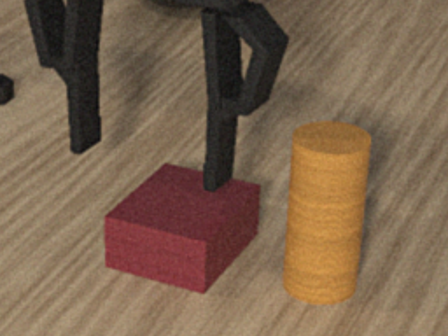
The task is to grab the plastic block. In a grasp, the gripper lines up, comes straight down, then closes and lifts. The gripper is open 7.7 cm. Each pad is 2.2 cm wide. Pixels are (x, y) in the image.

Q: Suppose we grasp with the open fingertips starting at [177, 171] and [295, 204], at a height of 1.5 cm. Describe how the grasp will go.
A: The fingers miss it, and close on air.
